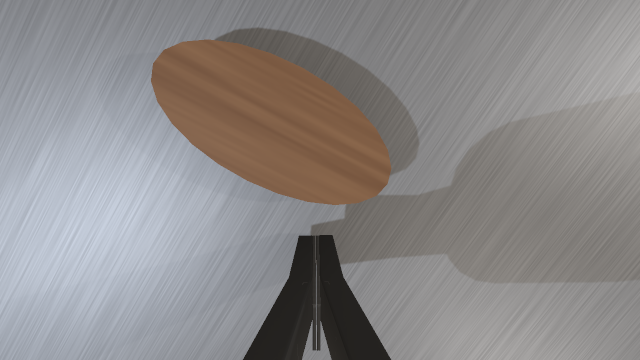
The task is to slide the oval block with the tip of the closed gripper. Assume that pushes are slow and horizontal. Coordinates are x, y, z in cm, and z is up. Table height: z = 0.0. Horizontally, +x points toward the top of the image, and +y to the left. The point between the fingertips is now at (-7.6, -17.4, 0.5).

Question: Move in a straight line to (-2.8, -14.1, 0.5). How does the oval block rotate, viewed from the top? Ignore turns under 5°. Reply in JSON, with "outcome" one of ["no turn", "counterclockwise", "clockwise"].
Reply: {"outcome": "clockwise"}

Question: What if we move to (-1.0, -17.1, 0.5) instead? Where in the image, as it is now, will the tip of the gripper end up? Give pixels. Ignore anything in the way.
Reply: (305, 75)

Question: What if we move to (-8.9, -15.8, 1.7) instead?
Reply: (269, 301)
